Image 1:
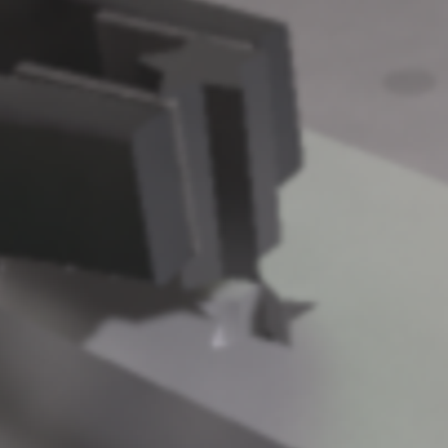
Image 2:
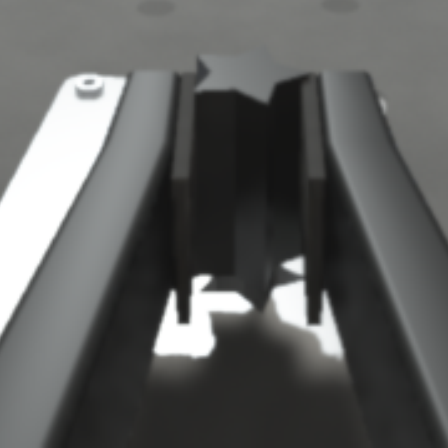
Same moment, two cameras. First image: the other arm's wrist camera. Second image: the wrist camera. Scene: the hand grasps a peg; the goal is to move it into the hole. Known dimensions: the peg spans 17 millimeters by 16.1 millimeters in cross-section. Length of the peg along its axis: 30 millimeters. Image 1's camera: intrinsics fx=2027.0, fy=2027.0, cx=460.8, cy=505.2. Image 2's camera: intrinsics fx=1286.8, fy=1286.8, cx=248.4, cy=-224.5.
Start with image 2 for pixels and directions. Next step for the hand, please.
Turn the peg 7.0° clockwise, as seen from its top. Move the peg 0.7 mm to the right and 5.6 mm away from the viewer. Then push it straight in.
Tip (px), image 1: (221, 258)
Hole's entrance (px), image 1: (256, 315)
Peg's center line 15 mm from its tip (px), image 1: (211, 163)
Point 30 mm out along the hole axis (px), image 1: (238, 125)
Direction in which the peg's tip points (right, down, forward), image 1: [0.01, 0.76, 0.65]
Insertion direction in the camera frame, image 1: [0.01, 0.76, 0.65]
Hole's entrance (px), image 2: (249, 274)
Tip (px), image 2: (245, 255)
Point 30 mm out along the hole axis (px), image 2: (251, 97)
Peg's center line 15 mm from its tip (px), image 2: (245, 165)
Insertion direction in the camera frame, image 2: [-0.01, 0.96, 0.26]
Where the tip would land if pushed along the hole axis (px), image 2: (245, 298)
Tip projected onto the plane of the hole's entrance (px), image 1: (226, 302)

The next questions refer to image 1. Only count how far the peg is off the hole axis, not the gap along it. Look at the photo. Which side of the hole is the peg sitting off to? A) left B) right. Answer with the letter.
A

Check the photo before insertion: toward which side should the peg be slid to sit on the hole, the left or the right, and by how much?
The right, 4.0 mm
